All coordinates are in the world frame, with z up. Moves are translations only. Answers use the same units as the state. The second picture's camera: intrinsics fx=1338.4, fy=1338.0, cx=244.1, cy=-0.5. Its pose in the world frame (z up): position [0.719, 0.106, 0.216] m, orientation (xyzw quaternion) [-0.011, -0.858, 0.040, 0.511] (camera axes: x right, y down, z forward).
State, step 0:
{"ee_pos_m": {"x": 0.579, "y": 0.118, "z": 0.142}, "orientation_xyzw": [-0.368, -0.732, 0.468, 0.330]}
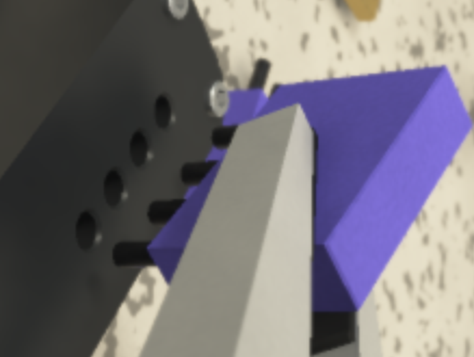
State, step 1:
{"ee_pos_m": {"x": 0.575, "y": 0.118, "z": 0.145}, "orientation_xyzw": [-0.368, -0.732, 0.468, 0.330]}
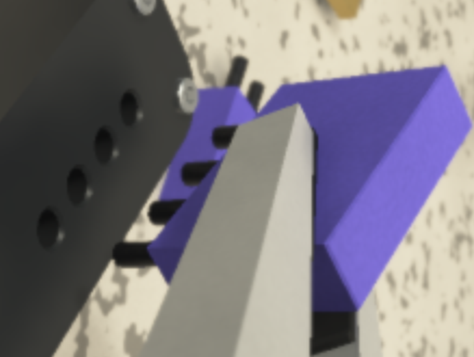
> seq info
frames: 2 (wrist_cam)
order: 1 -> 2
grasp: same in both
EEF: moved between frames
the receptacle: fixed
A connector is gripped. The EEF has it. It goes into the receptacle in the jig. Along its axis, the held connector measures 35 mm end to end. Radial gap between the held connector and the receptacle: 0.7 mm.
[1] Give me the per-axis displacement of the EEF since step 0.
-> {"x": -0.004, "y": 0.000, "z": 0.003}

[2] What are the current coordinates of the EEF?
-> {"x": 0.575, "y": 0.118, "z": 0.145}

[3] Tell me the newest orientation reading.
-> [-0.368, -0.732, 0.468, 0.330]

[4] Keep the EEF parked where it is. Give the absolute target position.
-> {"x": 0.575, "y": 0.118, "z": 0.145}
